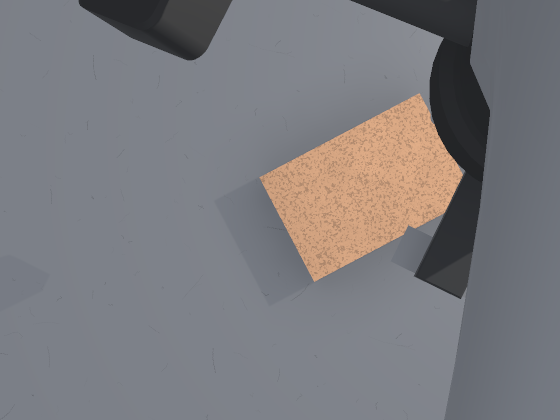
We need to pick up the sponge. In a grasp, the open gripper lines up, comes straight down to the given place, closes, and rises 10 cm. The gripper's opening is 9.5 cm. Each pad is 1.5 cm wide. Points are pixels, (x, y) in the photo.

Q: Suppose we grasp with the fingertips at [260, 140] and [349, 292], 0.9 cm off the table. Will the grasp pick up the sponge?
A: Yes.
